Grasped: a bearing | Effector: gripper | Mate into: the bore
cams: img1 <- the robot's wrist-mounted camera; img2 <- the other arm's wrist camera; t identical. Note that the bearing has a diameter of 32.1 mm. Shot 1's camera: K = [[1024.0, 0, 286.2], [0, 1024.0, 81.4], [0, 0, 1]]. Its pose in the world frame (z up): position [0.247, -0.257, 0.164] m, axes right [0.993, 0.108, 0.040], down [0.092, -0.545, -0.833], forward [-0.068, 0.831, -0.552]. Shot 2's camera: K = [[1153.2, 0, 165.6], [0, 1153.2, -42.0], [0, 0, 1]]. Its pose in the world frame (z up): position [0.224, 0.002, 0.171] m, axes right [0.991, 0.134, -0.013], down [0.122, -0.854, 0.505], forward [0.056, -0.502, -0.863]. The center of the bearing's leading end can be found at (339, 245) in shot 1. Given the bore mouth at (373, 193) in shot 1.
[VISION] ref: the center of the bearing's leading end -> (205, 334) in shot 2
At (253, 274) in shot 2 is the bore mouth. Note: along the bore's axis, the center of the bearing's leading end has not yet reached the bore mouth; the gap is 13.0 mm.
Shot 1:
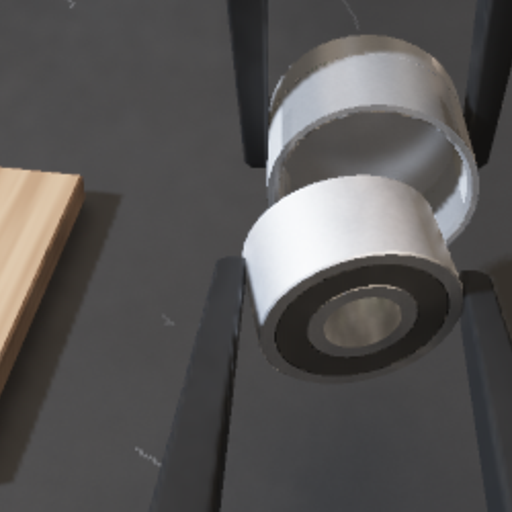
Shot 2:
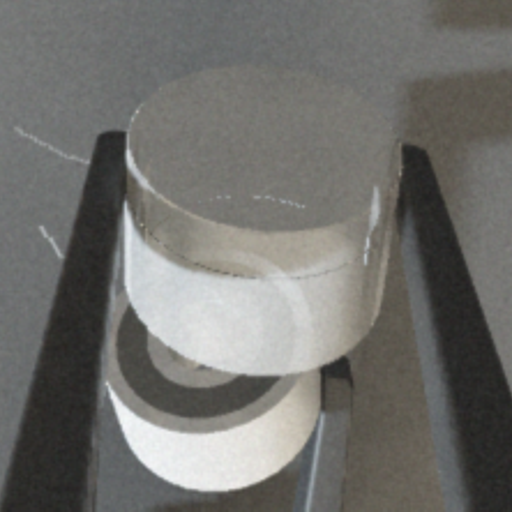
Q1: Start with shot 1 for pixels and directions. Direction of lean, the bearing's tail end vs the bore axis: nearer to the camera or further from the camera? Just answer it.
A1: further
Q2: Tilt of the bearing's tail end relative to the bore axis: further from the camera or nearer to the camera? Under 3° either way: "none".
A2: further
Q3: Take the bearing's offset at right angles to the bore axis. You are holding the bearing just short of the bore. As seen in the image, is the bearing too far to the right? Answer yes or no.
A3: No
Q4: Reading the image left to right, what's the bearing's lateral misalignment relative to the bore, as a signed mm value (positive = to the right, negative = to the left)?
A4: -6 mm
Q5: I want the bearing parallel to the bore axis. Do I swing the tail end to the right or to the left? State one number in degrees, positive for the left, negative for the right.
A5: 10
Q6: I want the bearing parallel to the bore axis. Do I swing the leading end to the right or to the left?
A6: right
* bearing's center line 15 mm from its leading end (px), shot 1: (362, 320)
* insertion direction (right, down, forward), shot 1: [0.00, -0.52, 0.85]
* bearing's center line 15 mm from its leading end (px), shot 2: (219, 390)
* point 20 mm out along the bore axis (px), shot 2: (244, 373)
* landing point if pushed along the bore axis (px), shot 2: (208, 269)
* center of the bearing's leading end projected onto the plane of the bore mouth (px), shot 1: (336, 196)
